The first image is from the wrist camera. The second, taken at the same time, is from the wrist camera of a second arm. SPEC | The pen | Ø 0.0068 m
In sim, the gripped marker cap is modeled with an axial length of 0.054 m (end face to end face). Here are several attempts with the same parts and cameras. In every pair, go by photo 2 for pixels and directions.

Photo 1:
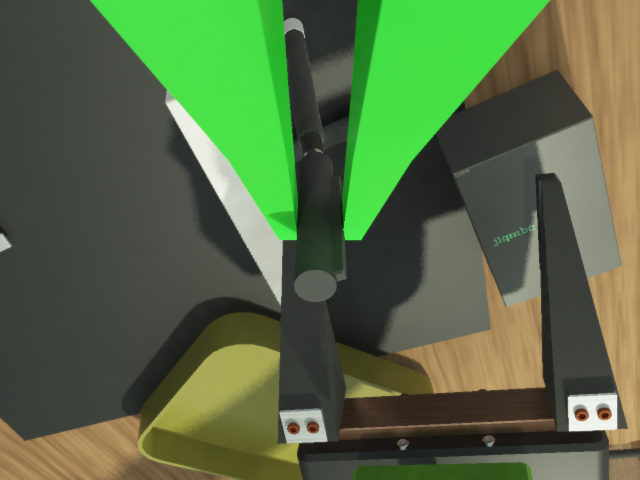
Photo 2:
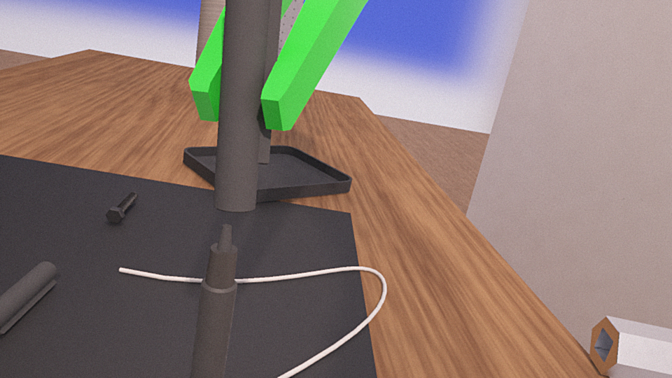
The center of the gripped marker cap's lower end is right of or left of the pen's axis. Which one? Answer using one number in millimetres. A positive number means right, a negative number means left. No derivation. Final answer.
+1.0
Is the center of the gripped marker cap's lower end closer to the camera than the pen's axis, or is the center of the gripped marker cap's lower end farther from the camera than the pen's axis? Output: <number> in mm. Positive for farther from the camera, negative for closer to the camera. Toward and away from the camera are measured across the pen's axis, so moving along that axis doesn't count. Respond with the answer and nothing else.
+3.2
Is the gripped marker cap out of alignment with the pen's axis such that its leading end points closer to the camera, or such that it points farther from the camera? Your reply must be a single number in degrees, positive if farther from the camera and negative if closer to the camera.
-7.2
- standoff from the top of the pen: 3.4 mm

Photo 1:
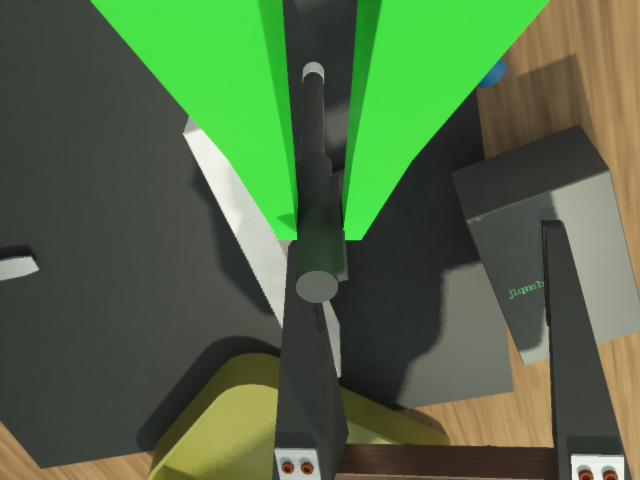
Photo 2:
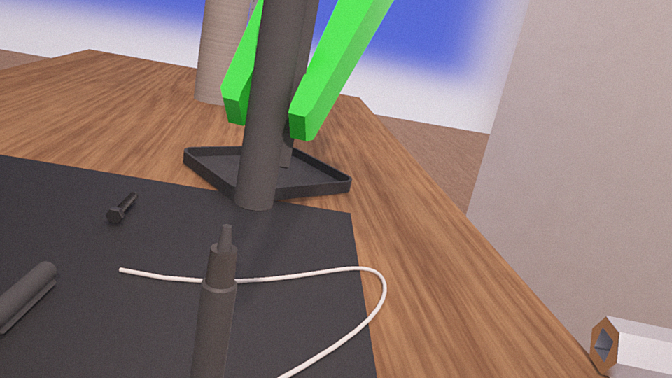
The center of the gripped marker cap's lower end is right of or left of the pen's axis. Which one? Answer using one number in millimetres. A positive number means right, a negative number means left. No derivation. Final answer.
+5.3
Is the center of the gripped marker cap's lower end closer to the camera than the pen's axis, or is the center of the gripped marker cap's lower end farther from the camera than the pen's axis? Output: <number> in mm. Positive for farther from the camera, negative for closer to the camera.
+10.9
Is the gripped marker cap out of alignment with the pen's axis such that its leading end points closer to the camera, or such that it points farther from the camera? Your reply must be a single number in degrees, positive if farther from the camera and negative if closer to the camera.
+0.6
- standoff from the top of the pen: 1.9 mm

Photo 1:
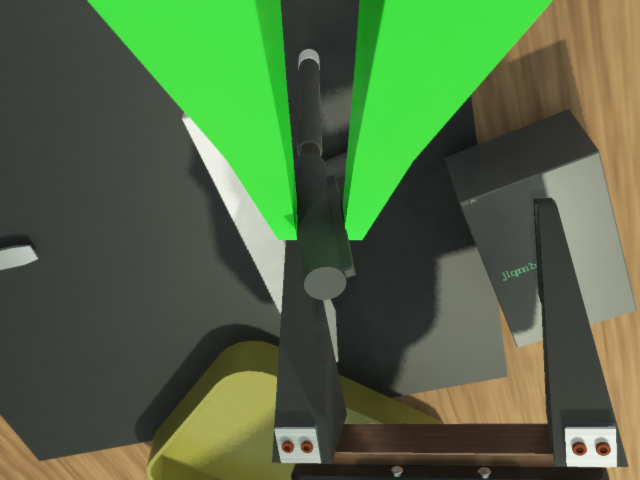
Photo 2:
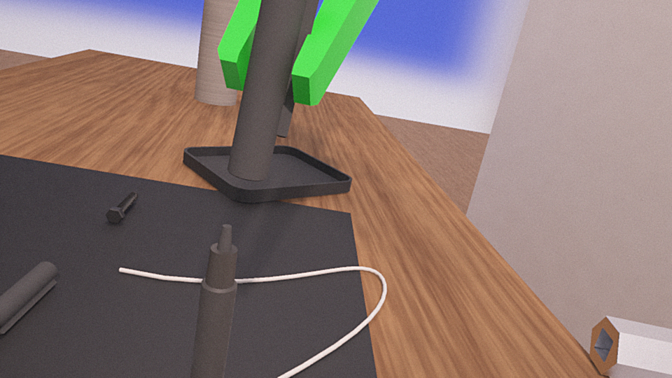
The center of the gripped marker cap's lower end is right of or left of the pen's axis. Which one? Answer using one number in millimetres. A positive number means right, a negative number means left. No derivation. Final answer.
+2.9
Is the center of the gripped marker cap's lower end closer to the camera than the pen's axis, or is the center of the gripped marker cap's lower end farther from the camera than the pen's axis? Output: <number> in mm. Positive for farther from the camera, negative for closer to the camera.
+8.3
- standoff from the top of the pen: 10.3 mm

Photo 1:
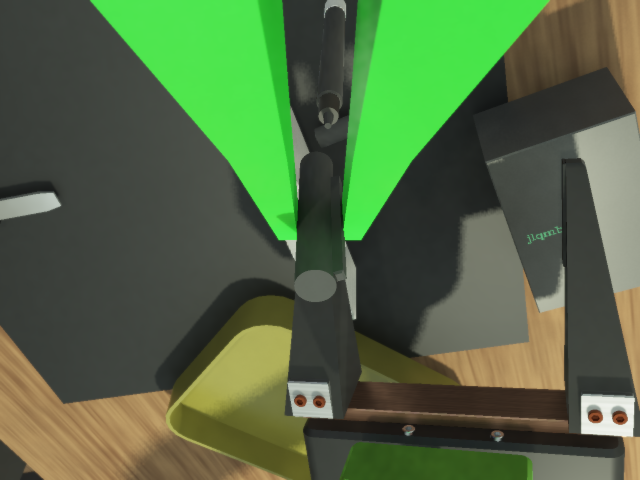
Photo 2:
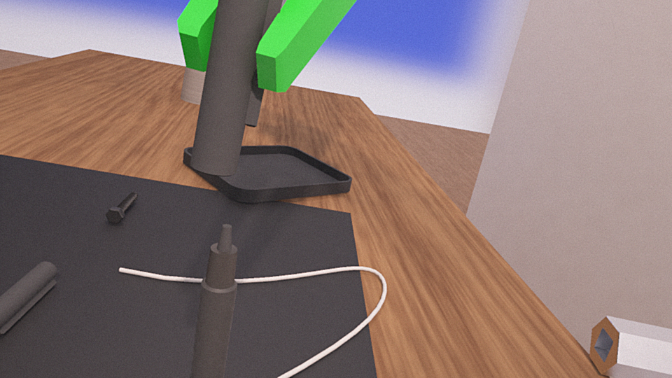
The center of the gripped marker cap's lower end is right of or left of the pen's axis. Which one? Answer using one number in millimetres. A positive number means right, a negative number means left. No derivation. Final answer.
-4.5
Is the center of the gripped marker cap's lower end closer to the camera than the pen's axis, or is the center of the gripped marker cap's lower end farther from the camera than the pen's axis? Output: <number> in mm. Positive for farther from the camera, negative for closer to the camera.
-3.5
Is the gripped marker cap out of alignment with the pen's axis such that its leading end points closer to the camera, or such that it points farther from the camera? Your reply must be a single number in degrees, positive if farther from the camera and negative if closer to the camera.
-2.1
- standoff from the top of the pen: 14.2 mm
